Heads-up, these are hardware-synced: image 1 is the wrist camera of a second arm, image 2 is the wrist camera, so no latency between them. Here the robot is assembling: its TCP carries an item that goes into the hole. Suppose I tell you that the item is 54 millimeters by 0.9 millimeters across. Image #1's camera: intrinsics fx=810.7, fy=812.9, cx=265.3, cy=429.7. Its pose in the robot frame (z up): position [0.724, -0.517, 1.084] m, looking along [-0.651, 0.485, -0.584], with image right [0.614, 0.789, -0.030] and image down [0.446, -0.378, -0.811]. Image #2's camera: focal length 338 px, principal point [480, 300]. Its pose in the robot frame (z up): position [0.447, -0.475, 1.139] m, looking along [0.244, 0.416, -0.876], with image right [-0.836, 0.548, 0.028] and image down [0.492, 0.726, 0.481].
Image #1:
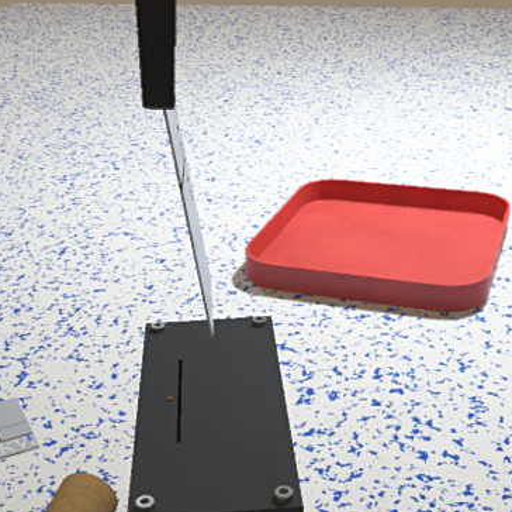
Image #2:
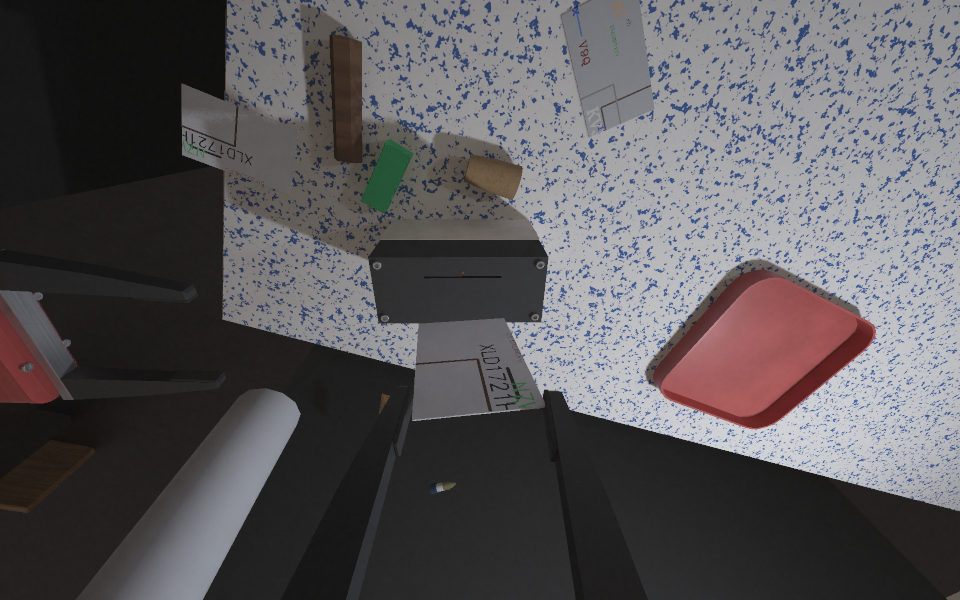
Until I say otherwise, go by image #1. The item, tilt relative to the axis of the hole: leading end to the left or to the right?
right

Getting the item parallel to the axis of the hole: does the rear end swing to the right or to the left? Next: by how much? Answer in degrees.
7° right

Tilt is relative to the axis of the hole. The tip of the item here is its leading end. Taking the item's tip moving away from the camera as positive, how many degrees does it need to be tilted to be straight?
7°

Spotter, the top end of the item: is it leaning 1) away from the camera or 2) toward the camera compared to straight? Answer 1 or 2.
1

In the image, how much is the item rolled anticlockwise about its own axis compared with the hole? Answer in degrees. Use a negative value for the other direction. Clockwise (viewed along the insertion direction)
0
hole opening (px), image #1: [179, 397]
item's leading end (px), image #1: [211, 306]
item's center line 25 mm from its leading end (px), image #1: [196, 234]
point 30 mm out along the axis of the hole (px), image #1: [171, 324]
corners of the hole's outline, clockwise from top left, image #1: [178, 360], [182, 360], [180, 440], [176, 441]
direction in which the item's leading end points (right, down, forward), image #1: [0.16, 0.86, 0.49]
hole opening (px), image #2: [462, 277]
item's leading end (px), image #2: [461, 321]
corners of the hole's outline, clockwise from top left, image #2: [425, 276], [500, 276], [500, 277], [425, 278]
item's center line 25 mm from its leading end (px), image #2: [465, 340]
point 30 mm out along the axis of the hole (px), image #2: [462, 297]
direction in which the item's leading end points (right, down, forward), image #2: [-0.14, -0.37, 0.92]
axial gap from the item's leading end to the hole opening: 35.9 mm
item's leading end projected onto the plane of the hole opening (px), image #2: [462, 294]
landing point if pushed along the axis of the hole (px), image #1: [218, 395]

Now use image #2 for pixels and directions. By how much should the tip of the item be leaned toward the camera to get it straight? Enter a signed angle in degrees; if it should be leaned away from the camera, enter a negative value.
7°

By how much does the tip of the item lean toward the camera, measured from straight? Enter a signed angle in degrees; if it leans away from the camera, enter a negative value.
-7°
